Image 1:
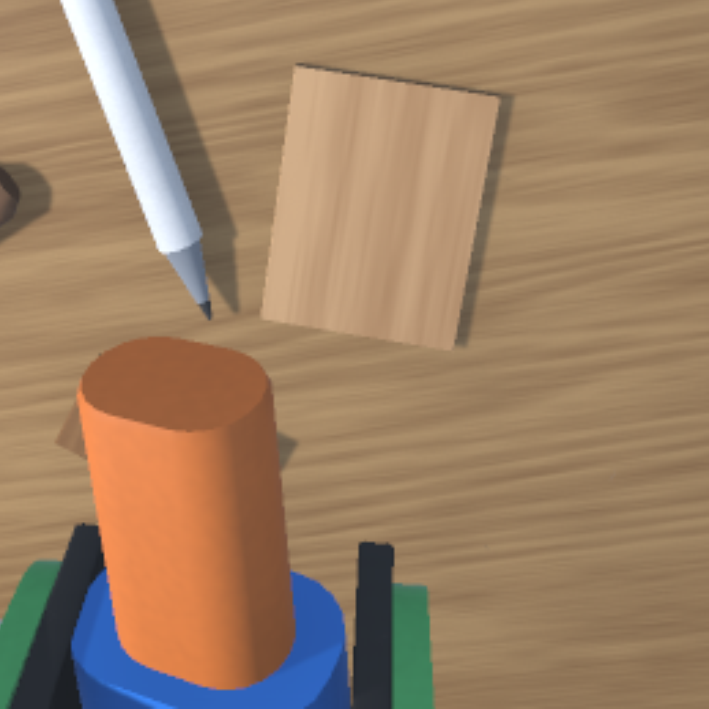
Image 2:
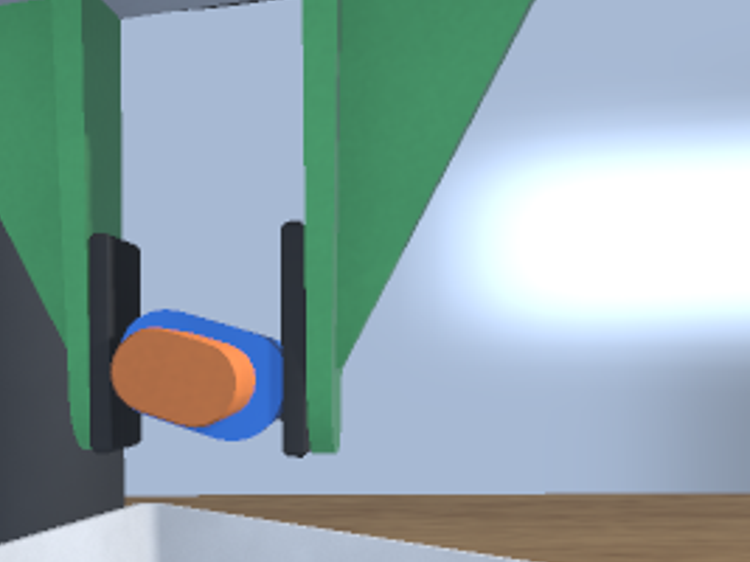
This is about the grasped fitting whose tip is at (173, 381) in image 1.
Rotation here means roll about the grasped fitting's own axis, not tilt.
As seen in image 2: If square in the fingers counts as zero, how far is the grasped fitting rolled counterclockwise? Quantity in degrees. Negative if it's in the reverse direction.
-18.5

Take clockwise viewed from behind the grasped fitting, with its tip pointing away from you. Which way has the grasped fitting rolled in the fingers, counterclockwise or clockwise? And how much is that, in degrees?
18.5 degrees counterclockwise

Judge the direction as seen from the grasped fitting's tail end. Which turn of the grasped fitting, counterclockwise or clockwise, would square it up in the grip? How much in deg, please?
18.5 degrees clockwise
